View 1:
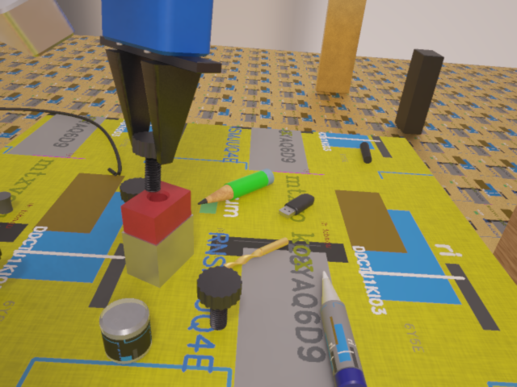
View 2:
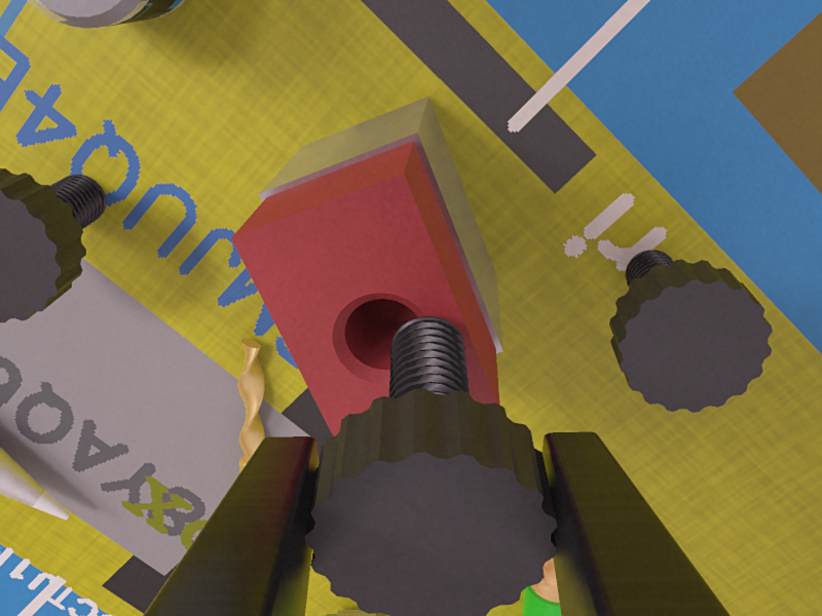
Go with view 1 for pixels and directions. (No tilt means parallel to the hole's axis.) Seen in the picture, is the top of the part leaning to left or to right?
right
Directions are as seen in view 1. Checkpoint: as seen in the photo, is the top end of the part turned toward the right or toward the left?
right
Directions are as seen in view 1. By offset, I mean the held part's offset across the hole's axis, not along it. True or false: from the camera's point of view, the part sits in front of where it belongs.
False
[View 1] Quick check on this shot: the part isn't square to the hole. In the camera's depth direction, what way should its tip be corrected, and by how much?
Away from the camera, 7°
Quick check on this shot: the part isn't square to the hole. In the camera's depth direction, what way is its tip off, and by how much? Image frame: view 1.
Toward the camera, 7°
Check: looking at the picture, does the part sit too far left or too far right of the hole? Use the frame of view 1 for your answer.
Too far left
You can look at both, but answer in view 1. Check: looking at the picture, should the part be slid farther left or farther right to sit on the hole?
Farther right
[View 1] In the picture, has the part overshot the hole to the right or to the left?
It has overshot to the left.
